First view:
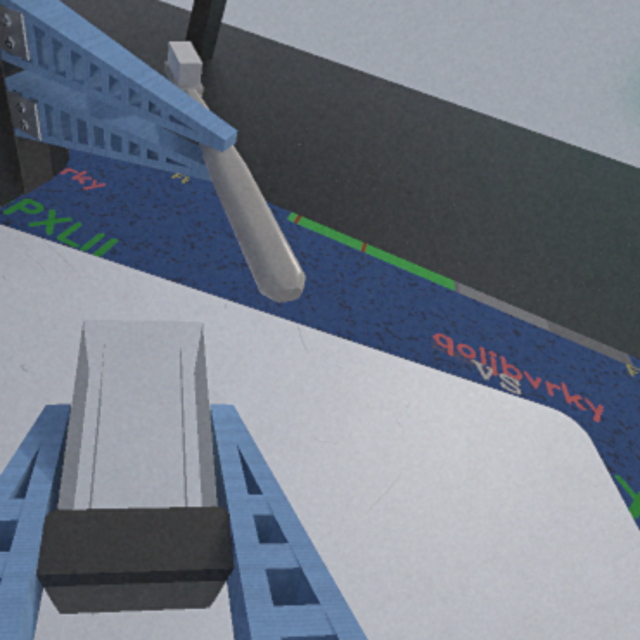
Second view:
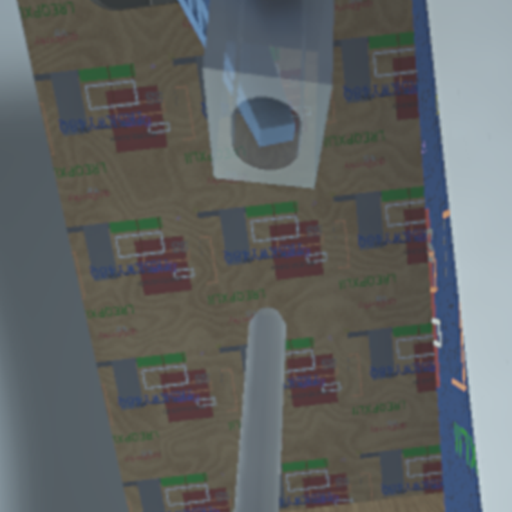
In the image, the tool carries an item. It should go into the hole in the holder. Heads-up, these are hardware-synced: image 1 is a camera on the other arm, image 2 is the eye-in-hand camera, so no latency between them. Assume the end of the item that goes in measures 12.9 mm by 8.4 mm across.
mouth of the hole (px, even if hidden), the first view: [142, 348]
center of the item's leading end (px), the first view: [288, 295]
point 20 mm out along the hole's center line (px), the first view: [144, 280]
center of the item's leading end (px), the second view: [268, 317]
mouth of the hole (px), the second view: [266, 136]
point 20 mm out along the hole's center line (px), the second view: [260, 234]
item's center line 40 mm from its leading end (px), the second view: [258, 478]
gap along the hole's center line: 18 mm
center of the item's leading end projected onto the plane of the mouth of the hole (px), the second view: [271, 250]
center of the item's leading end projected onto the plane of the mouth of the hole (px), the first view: [302, 355]
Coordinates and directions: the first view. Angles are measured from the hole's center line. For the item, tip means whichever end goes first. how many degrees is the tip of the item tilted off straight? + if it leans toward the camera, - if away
-3°
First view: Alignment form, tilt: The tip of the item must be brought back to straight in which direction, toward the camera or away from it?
The tip must be brought back 3° toward the camera.
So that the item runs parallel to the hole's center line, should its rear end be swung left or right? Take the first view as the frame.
right
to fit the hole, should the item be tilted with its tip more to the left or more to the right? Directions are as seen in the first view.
left
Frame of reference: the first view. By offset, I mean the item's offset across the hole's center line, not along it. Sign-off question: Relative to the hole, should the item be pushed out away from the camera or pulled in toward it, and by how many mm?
In toward the camera, 9 mm
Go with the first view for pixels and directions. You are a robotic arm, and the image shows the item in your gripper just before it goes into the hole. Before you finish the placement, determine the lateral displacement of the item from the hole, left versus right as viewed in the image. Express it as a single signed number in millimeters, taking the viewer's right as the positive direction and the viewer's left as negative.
+36 mm
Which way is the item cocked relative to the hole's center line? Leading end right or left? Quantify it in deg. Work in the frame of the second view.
0°
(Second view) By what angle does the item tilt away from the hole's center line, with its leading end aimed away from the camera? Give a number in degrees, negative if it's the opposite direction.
+11
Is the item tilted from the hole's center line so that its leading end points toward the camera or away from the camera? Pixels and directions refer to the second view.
away
